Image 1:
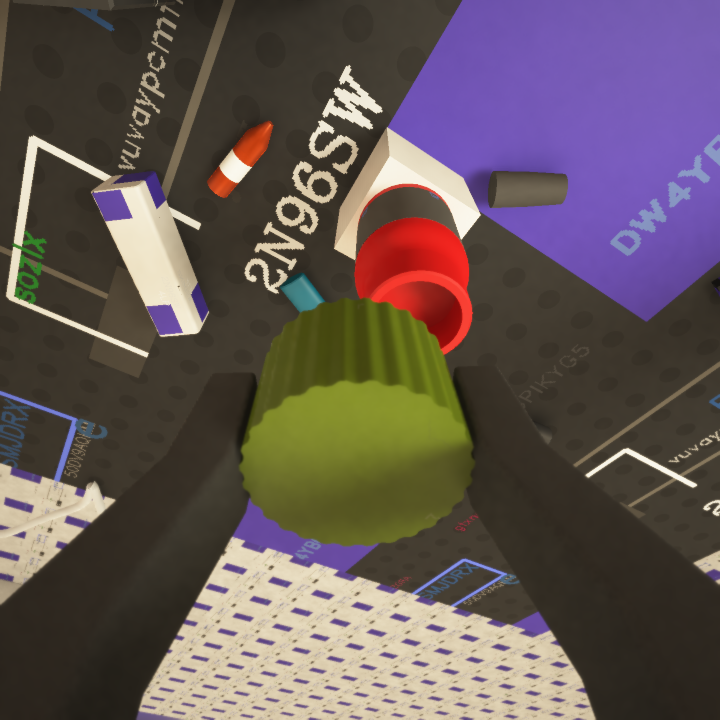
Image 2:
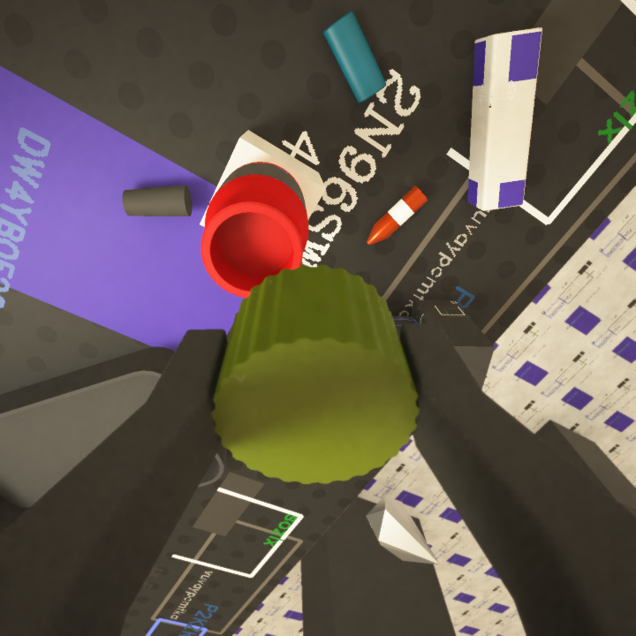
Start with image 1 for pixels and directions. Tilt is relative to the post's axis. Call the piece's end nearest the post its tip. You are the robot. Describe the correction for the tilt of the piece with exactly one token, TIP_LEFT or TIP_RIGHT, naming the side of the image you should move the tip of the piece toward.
TIP_RIGHT
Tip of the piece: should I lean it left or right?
Right.
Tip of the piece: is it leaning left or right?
Left.
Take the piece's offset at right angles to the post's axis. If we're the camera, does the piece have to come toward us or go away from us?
away from us
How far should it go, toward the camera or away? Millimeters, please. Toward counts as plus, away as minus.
-10 mm
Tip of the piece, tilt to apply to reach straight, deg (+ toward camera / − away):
5.0°
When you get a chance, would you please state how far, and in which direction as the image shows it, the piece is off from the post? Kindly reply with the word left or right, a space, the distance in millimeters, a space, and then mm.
left 15 mm
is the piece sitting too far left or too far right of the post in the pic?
too far left
